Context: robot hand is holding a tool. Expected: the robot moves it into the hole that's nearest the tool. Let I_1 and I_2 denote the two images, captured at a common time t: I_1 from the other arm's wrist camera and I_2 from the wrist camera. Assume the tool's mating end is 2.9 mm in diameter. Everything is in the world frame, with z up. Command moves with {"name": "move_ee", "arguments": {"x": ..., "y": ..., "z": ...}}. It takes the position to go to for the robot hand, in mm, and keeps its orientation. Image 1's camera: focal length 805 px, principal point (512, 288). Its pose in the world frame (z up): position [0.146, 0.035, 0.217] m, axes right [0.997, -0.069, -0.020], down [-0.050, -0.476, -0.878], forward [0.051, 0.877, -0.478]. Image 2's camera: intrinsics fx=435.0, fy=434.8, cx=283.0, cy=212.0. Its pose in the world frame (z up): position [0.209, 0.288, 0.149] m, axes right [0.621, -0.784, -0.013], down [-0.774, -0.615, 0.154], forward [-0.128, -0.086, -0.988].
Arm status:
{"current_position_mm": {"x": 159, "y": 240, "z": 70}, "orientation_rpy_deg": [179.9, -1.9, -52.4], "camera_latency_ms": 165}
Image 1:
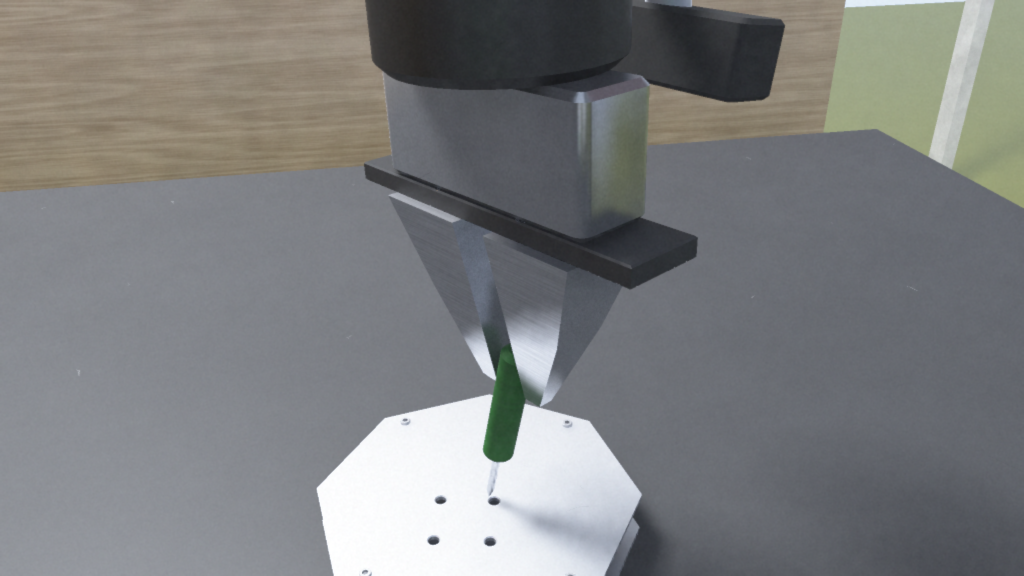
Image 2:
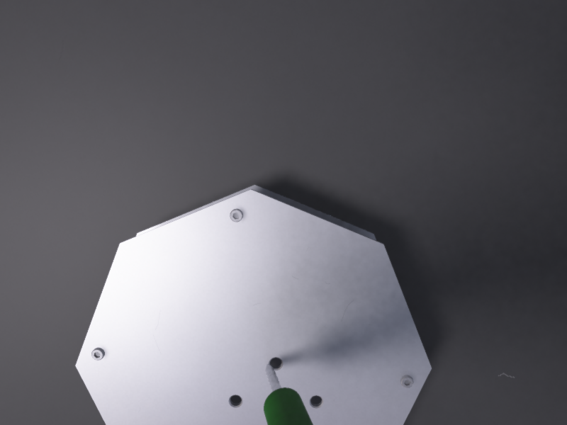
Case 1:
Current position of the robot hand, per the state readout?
{"x": 159, "y": 240, "z": 70}
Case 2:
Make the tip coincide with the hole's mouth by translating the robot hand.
{"name": "move_ee", "arguments": {"x": 161, "y": 238, "z": 70}}
